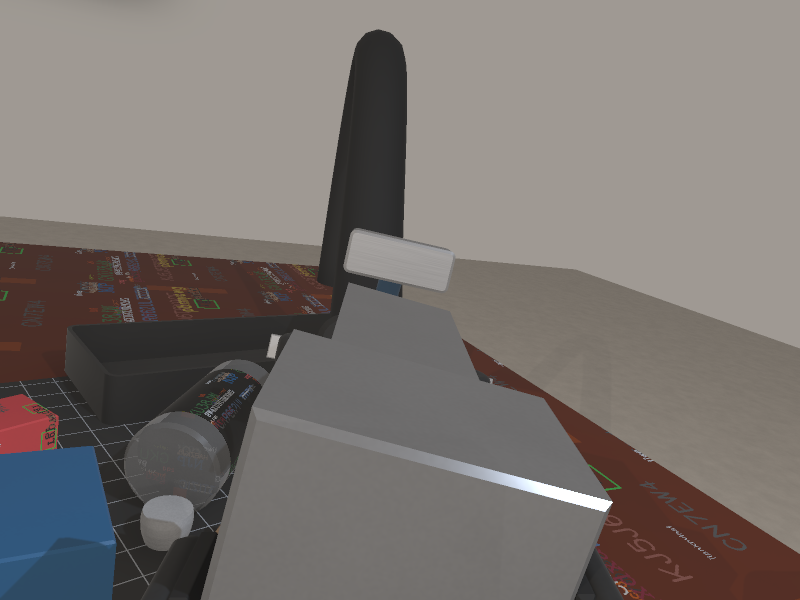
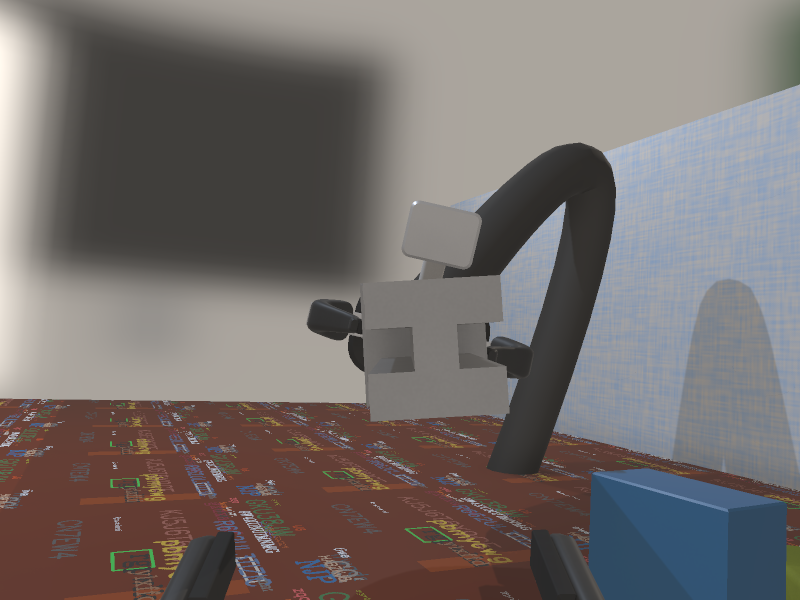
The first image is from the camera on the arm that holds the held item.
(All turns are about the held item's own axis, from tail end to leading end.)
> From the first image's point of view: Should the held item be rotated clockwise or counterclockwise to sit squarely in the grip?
Counterclockwise
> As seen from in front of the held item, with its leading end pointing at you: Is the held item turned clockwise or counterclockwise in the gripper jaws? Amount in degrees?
Counterclockwise, 16°
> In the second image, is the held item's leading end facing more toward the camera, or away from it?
Toward
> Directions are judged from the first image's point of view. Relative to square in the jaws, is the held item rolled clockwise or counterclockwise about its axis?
Clockwise
